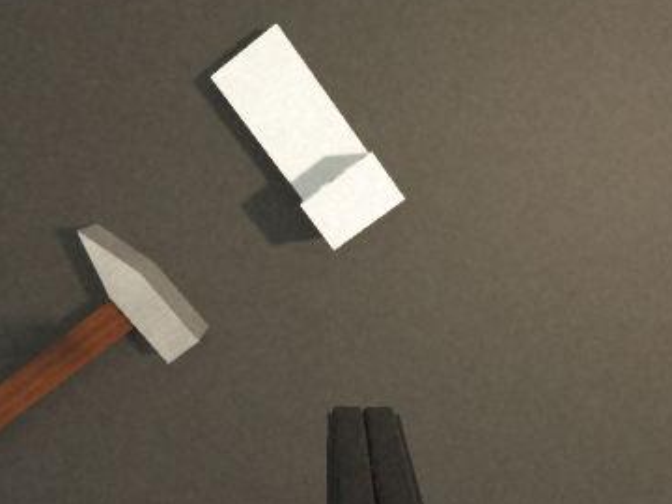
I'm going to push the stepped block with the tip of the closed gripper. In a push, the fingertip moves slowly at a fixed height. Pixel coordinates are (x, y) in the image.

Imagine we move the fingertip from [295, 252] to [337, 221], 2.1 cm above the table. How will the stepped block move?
It slides, and turns counterclockwise by about 15° (seen from above).
